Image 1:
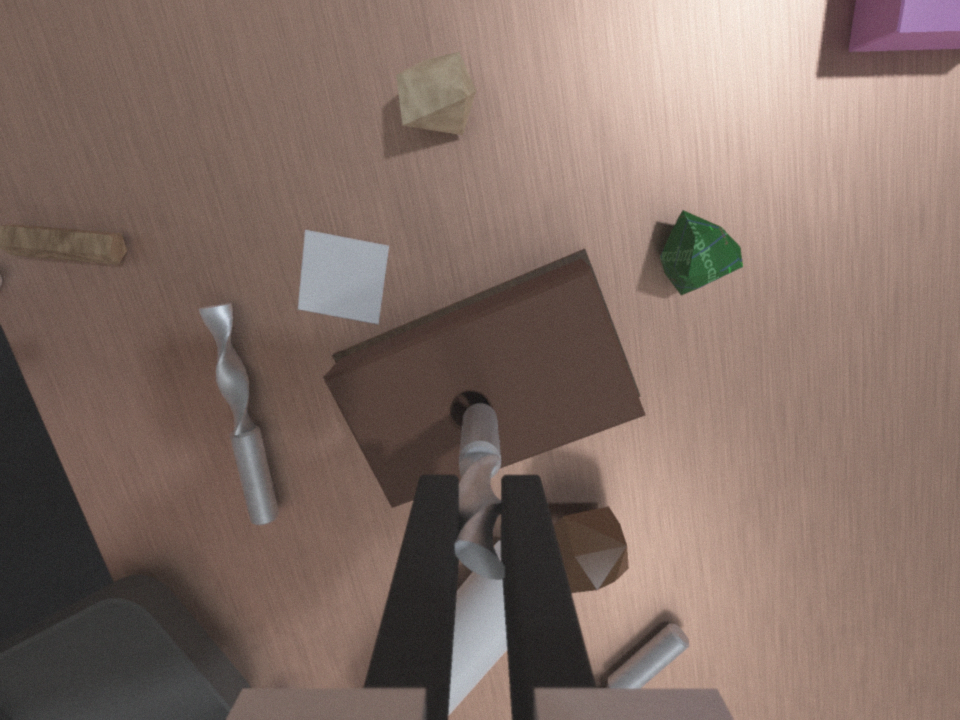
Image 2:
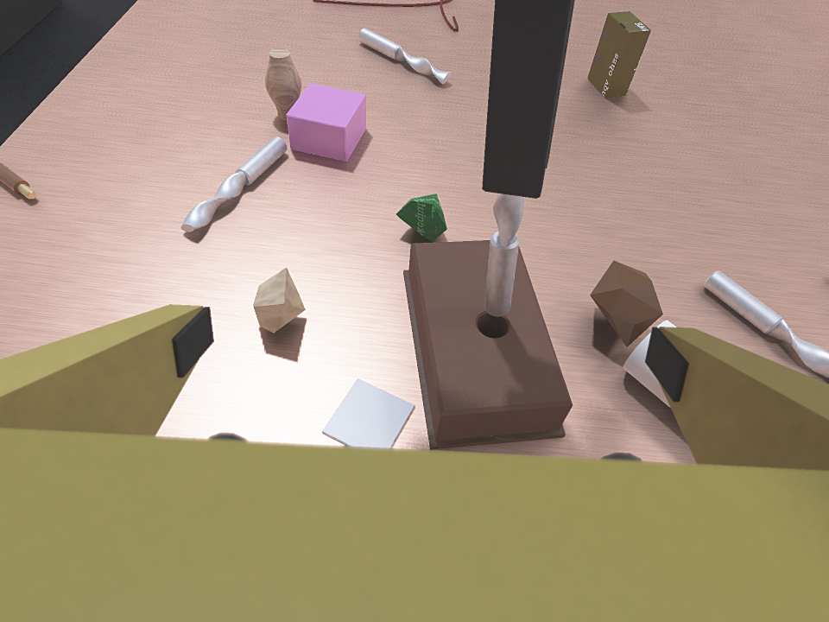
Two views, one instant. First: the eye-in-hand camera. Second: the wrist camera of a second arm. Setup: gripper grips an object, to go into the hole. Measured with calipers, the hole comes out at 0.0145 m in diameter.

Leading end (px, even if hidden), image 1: (480, 419)
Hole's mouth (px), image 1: (470, 411)
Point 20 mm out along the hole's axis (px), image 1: (466, 434)
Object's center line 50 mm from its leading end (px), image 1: (480, 474)
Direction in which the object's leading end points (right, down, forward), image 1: [0.00, -0.19, 0.98]
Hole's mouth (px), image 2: (493, 324)
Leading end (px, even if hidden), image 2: (497, 308)
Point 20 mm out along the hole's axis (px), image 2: (500, 296)
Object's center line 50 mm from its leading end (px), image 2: (507, 220)
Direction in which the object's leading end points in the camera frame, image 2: [0.03, 0.68, 0.73]
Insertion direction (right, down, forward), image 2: [-0.06, 0.63, 0.78]
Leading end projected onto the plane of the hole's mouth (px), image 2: (494, 318)
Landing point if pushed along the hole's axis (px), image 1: (480, 411)
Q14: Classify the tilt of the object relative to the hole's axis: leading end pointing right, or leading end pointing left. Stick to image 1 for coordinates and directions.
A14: Left
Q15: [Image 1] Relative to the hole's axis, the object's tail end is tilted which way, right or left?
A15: Right
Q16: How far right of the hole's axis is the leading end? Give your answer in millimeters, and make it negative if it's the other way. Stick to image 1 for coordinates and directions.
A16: 3.7
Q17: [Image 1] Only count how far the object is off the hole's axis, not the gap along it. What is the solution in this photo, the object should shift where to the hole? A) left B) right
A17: A
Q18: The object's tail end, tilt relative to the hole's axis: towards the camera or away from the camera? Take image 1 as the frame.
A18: Towards
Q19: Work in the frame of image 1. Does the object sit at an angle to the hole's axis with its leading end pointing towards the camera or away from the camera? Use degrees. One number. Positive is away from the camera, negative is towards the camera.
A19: 6.6
